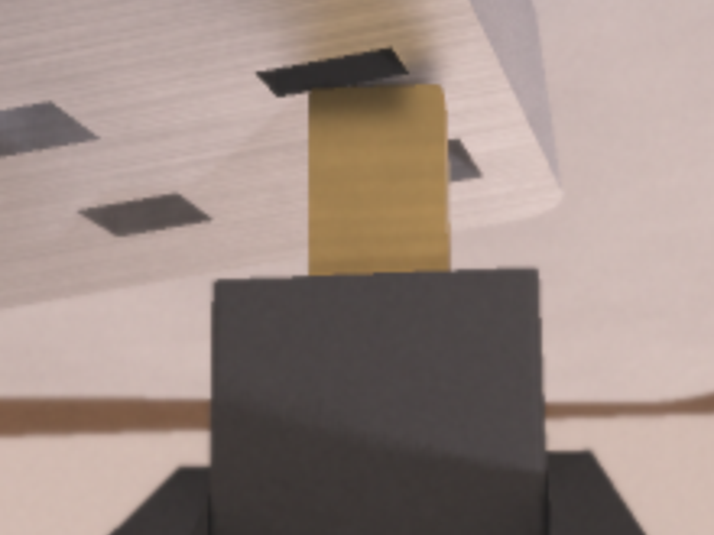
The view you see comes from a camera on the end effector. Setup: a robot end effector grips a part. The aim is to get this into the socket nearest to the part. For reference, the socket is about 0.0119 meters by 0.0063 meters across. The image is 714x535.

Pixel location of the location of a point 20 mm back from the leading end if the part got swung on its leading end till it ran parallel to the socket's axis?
(403, 317)
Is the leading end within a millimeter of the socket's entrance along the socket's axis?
yes
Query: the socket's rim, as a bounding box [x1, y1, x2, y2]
[254, 47, 409, 98]
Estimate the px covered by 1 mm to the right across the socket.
11.8
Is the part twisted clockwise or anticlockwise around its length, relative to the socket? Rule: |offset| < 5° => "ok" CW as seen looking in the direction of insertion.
clockwise
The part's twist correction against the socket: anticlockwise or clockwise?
The twist correction is anticlockwise.
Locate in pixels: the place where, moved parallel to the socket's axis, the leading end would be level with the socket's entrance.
(378, 90)
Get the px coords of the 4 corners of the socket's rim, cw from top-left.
(254, 72), (391, 47), (409, 73), (277, 98)
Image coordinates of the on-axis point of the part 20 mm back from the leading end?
(382, 320)
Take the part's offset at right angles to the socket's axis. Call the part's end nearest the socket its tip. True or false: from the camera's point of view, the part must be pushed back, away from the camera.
False
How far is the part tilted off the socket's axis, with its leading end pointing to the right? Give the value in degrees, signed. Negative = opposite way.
5
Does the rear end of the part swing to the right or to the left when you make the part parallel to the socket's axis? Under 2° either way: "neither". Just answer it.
right
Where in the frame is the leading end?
(379, 98)
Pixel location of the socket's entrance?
(333, 73)
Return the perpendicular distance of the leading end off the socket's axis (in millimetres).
6.3
